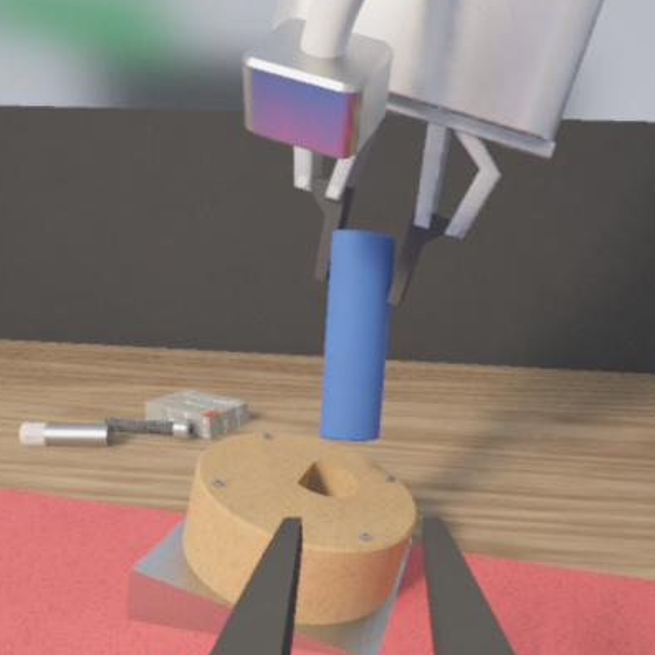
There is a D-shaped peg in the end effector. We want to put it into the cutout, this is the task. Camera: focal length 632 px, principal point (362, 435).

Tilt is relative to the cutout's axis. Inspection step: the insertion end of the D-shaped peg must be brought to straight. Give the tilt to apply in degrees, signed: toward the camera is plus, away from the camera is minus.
-14.6°

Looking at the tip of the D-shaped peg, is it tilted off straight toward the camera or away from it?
Toward

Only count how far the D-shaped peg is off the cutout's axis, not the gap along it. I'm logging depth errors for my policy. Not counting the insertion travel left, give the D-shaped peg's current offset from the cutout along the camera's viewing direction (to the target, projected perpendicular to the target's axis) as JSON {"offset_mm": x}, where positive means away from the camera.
{"offset_mm": -3.1}

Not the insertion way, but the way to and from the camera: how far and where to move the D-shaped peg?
3.1 mm farther from the camera

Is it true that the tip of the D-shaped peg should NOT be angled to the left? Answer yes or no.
no

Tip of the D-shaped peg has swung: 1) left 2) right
2
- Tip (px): (344, 436)
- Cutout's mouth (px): (325, 478)
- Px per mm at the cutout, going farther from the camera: 0.9
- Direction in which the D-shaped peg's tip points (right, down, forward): [-0.07, 0.99, 0.14]

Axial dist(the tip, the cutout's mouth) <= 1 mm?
No
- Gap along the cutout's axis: 27.0 mm
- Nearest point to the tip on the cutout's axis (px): (338, 431)
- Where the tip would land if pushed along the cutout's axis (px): (331, 483)
